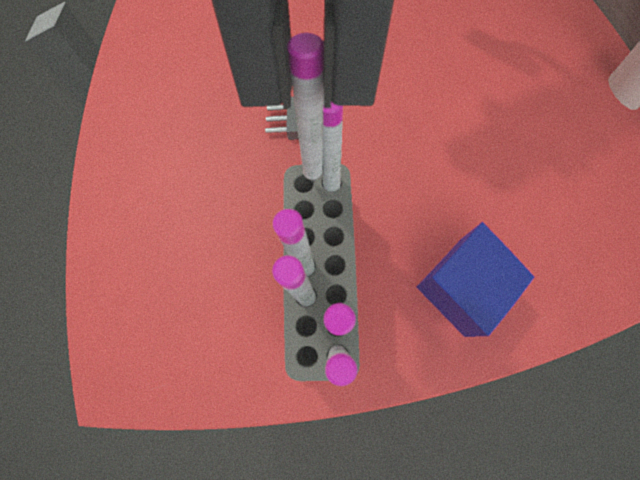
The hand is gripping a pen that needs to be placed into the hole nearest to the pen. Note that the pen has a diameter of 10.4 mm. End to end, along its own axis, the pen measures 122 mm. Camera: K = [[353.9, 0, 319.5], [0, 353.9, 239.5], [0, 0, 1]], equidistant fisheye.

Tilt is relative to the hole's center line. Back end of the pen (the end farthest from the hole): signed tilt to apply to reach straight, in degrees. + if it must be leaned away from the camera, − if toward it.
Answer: 6°
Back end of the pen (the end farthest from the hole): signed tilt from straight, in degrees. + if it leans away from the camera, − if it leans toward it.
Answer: -6°
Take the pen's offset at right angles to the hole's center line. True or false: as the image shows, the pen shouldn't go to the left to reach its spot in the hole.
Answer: False
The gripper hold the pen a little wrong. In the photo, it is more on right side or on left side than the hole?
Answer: Right side
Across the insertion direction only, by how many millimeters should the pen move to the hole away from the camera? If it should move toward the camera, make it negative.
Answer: +1.3 mm
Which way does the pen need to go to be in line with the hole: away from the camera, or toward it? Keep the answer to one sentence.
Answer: It needs to go away from the camera.
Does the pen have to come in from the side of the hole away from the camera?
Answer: No
